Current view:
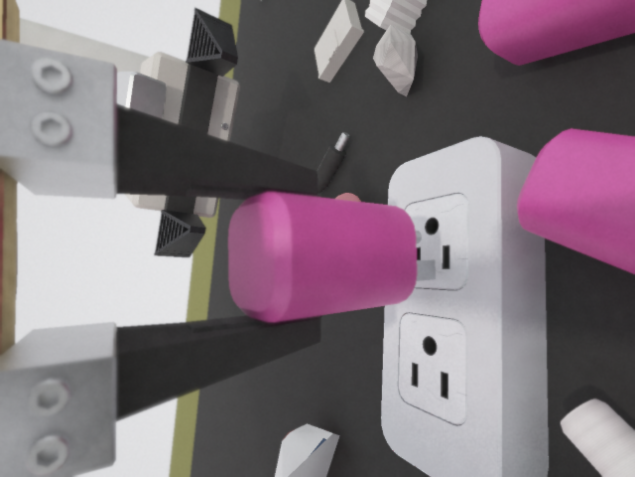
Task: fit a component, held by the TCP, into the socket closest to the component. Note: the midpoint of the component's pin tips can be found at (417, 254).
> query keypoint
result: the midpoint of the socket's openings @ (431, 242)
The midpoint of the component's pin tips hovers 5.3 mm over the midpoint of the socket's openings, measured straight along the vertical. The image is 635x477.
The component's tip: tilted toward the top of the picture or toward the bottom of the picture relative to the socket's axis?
Up
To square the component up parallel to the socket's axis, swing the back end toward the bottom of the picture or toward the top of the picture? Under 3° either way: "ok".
Up
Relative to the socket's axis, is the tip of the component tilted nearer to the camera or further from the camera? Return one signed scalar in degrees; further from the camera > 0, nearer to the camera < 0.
9
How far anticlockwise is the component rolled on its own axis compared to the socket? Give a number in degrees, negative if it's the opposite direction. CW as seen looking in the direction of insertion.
-1
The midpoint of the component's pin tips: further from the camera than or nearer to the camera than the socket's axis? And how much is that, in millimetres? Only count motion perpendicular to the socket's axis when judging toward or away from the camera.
Further, 0.7 mm
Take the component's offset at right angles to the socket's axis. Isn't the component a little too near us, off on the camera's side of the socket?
No
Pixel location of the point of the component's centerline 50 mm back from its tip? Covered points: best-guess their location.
(297, 256)
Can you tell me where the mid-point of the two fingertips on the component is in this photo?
(313, 255)
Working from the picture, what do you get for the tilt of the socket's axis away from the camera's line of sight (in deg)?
43°
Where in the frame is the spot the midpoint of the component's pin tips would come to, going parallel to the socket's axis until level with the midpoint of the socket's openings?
(428, 255)
